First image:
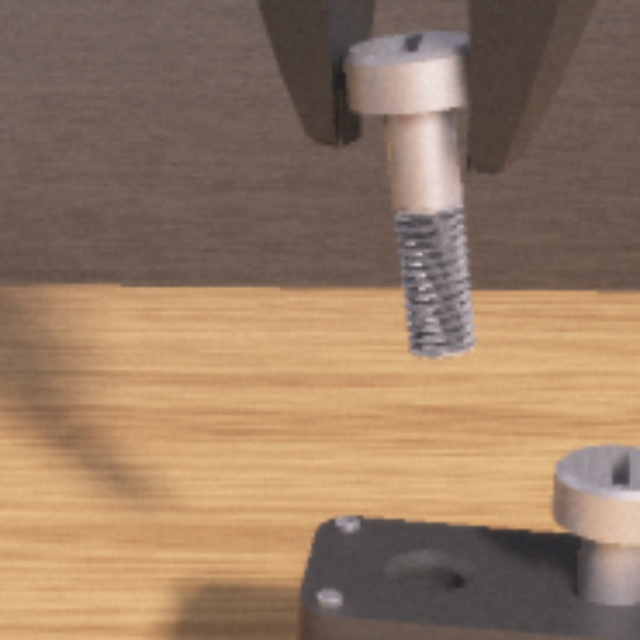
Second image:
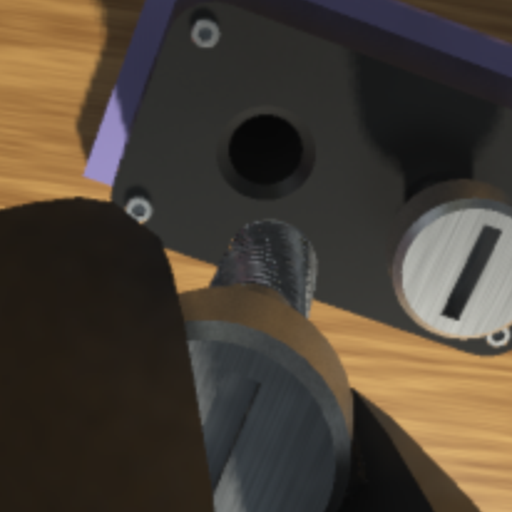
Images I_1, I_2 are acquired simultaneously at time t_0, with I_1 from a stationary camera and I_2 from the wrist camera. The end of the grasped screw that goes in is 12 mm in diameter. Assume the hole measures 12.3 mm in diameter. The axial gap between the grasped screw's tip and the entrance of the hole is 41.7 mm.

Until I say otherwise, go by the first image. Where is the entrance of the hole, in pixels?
[430, 570]
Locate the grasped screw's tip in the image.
[443, 349]
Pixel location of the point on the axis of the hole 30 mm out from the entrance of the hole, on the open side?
[441, 411]
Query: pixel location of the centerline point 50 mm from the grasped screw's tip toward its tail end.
[413, 59]
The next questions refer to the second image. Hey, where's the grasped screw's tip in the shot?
[271, 262]
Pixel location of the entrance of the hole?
[266, 153]
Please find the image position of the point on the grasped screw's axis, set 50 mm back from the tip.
[214, 443]
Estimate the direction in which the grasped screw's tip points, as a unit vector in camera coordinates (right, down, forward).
[0.13, -0.21, 0.97]
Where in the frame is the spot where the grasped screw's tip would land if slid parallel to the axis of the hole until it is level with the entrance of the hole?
[261, 158]
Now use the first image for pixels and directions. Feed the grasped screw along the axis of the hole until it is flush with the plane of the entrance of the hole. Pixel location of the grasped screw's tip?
[428, 572]
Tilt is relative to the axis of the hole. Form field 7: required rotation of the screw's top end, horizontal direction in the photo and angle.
Right, 9°
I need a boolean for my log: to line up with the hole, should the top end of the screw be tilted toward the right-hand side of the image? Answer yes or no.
yes
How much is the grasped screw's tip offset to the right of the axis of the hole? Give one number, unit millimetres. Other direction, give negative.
-0.4
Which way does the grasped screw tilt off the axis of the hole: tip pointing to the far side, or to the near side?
near side
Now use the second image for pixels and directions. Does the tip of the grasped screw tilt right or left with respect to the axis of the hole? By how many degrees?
right, 7°
